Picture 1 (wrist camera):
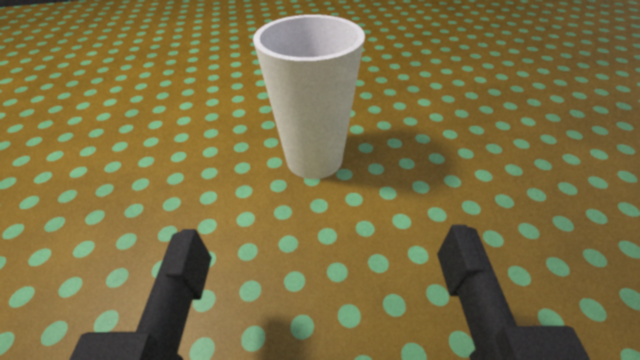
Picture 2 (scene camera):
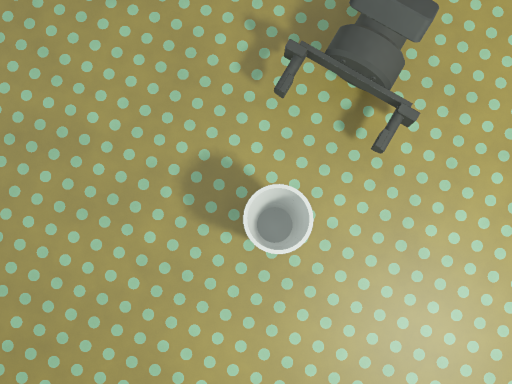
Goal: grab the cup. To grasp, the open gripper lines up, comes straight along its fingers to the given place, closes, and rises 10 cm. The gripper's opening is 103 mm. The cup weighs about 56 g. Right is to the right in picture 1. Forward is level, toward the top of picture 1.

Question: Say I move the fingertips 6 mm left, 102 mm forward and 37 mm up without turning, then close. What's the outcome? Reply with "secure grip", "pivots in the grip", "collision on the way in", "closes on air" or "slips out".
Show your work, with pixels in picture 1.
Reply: Open fingertips: (221, 53) and (401, 49)
Their height above the table: 95 mm
Way in: clear.
The fingers overlap it by 21 mm from their tips.
Width at the pads: 57 mm
Once gripped, the pads press on it about 20° from head-on.
Weight: about 56 g
Center of mass: (312, 109)
The pads can hold that.
Answer: secure grip

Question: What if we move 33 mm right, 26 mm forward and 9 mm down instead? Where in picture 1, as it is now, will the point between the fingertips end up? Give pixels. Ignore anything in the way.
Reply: (388, 206)
